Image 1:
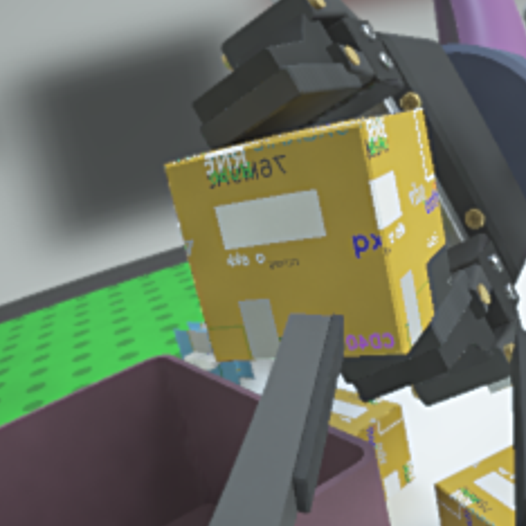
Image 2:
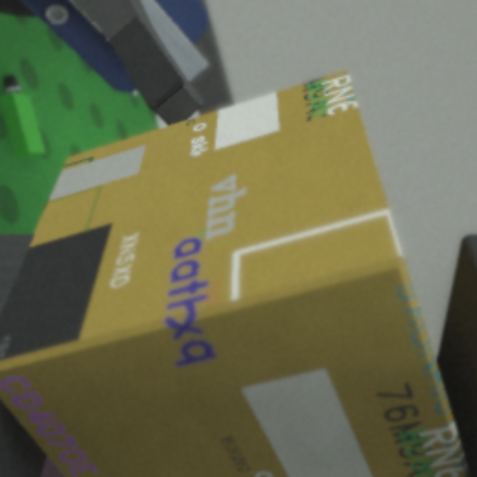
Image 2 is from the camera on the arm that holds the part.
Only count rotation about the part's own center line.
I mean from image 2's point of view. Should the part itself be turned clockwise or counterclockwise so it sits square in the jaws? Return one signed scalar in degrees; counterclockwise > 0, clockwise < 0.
-19
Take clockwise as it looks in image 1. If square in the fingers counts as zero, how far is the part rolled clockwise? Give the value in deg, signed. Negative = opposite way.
+19
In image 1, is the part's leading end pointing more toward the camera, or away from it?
Toward
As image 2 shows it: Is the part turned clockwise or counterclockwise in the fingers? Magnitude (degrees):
Counterclockwise, 19°
